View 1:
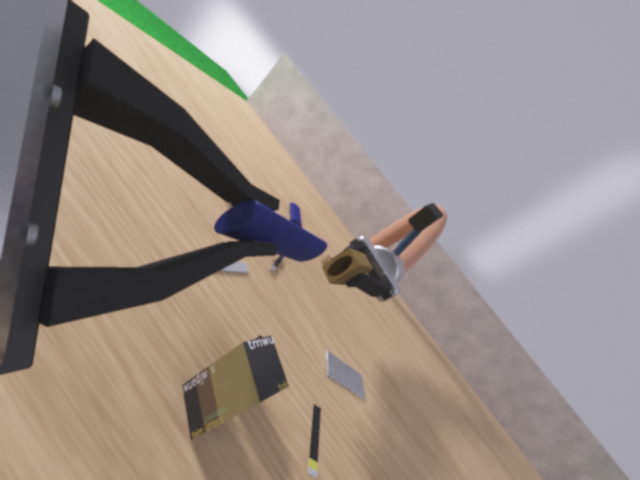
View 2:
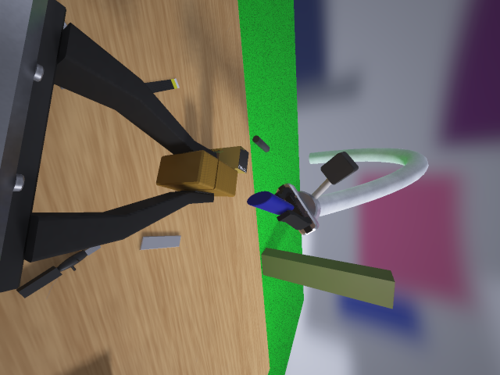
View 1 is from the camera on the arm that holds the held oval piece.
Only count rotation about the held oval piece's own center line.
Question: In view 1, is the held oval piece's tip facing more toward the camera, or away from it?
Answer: Away
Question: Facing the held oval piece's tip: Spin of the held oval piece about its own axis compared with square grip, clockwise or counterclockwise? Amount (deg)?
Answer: Clockwise, 18 degrees
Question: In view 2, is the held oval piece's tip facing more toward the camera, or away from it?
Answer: Toward
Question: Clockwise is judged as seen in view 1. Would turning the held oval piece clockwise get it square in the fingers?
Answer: Yes
